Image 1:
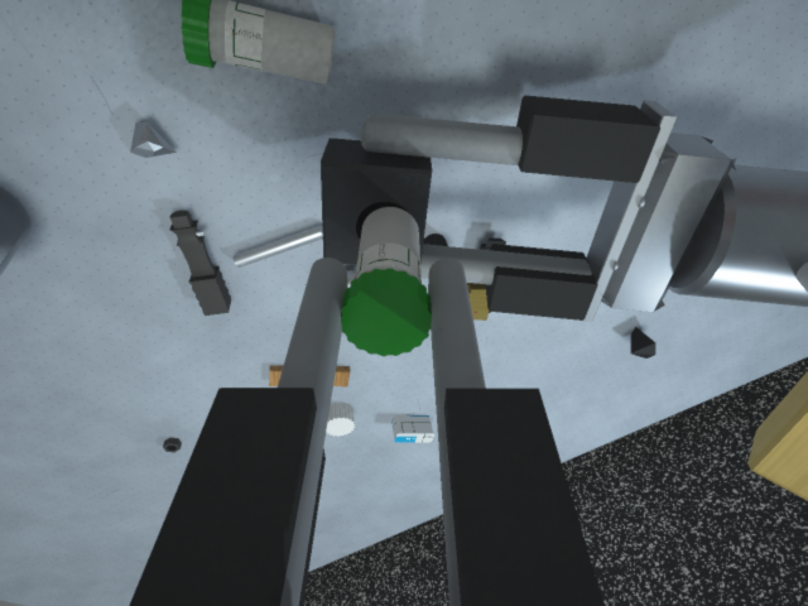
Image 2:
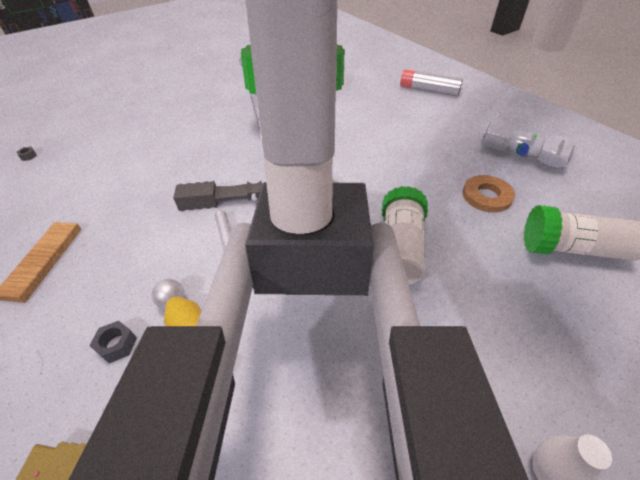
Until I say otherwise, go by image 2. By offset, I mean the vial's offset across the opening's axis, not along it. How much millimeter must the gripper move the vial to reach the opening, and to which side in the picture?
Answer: 1.0 mm to the right

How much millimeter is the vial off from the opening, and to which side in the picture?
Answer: 1.0 mm to the left

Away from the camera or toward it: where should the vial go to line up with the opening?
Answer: Away from it

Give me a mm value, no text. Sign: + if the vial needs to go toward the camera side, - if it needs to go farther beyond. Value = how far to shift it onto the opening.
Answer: -2.3
